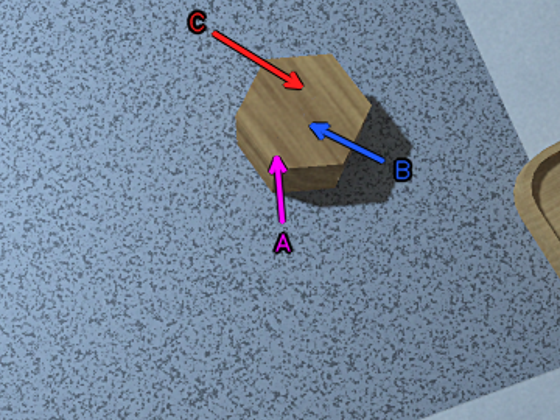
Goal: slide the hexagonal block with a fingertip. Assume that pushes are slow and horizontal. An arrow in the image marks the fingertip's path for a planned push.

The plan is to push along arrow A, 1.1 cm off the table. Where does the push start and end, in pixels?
From (282, 220) to (276, 158)

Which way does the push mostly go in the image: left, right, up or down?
up

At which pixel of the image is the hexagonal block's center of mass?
(300, 125)

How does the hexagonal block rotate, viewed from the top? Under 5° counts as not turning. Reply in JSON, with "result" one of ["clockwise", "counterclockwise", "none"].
{"result": "clockwise"}
